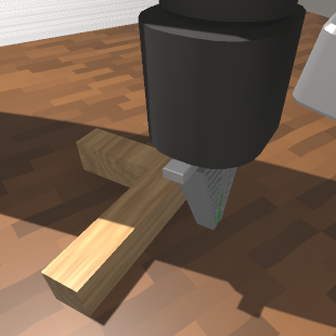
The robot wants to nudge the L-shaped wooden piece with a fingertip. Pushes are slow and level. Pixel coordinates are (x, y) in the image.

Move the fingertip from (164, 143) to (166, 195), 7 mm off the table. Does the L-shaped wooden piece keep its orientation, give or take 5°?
No
